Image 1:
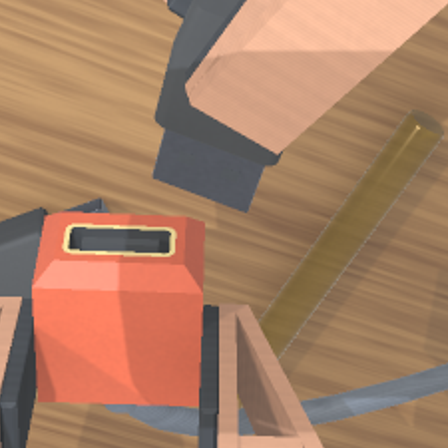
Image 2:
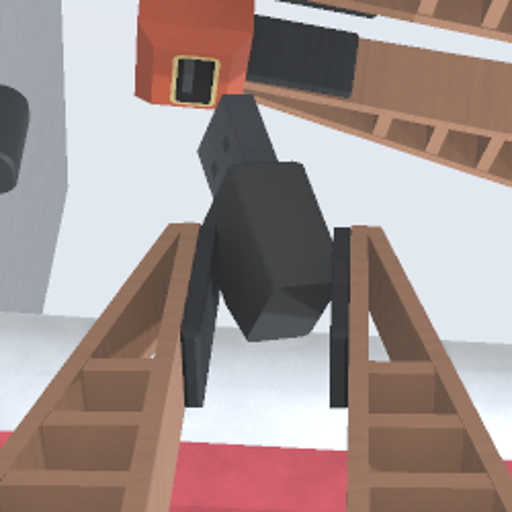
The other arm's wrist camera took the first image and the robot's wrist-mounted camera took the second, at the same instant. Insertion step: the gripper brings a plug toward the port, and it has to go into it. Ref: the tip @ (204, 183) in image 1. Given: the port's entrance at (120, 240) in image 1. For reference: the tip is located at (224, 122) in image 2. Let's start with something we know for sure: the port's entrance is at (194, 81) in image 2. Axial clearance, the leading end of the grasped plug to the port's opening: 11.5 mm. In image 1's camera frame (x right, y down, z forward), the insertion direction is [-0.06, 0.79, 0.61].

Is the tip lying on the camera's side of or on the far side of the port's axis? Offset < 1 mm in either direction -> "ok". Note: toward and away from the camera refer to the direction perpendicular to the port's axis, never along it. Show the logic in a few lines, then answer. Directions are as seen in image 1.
Image 1: tip at (204, 183), port at (120, 240)
Image 2: tip at (224, 122), port at (194, 81)
Let g be the gap along the axis, d the offset away from image 1's camera, and s the offset to the right in image 1
s ≈ 10.1 mm
In image 1 it looks 6.7 mm out along the axis: 0.82 g + 0.58 d - 0.02 s = 6.7
In image 2 it looks 4.2 mm across the axis (right is positive): -1.0 d - 0.01 s = 4.2
Solving: g = 11.5 mm, d = -4.3 mm
So: Camera's side
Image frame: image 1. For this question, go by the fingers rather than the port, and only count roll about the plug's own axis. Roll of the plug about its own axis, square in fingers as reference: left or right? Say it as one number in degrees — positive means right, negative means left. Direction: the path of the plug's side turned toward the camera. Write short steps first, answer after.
Across its tip, its midline runs from (156, 165) to (251, 201)
Square in the fingers, that would run from (154, 179) to (253, 186)
So it's rolled about 21° left
So: -21
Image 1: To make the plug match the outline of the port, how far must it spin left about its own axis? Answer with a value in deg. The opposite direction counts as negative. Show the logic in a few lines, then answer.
Across its tip, its midline runs from (156, 165) to (251, 201)
Matched to the port, that would run from (154, 174) to (253, 191)
So it's rolled about 14° left
So: -14
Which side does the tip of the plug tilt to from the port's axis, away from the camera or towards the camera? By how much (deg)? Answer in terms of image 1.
Away, 19°
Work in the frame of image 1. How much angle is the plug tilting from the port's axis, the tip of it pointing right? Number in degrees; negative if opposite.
-9
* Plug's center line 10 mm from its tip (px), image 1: (221, 128)
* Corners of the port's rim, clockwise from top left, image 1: (71, 226), (171, 230), (169, 253), (67, 250)
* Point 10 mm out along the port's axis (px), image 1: (119, 172)
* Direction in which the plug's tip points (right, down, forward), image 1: [-0.24, 0.54, 0.81]
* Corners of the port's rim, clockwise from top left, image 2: (178, 57), (215, 60), (209, 104), (174, 101)
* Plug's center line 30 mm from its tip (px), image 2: (292, 312)
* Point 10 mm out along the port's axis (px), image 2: (190, 144)
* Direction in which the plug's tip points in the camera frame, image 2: [-0.35, -0.81, 0.48]
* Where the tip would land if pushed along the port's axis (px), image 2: (228, 47)
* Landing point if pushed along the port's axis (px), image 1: (201, 261)
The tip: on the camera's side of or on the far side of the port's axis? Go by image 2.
Camera's side
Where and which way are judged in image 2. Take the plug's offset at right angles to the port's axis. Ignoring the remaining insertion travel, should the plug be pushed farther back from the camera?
Yes.
